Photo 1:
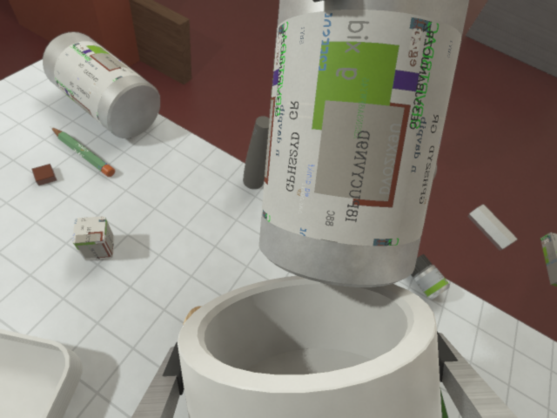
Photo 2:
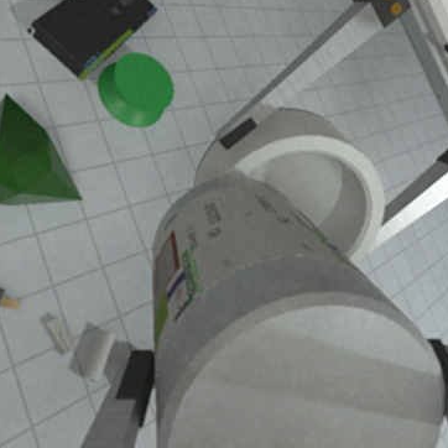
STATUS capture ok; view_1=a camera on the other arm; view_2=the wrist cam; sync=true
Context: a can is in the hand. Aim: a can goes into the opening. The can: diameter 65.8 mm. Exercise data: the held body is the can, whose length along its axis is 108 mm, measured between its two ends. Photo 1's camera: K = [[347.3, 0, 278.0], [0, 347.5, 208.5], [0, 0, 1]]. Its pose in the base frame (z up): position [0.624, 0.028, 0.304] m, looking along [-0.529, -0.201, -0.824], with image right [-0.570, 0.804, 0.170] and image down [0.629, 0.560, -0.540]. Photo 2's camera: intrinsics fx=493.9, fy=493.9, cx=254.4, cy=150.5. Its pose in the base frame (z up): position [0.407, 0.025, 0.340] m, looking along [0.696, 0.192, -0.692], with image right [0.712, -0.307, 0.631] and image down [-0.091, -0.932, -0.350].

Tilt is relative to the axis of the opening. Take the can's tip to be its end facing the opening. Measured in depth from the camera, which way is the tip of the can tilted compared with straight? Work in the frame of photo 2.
Away from the camera
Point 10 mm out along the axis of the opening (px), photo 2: (303, 235)
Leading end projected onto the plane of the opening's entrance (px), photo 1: (336, 281)
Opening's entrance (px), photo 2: (297, 223)
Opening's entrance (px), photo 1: (302, 312)
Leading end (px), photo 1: (333, 254)
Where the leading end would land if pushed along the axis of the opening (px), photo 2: (225, 234)
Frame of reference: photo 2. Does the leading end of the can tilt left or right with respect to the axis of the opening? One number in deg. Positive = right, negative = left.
-4
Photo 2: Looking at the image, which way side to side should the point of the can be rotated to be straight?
Right
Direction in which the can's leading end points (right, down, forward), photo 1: [-0.09, 0.97, 0.24]
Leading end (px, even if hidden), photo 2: (230, 250)
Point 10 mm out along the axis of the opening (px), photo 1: (300, 285)
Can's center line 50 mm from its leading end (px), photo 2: (255, 308)
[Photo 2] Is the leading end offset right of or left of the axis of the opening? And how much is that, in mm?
Left, 31.7 mm
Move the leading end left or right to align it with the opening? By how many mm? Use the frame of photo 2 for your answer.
Right, 31.7 mm
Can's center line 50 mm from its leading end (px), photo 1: (350, 137)
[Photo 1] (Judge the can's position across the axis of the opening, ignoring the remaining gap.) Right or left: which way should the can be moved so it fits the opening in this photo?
left
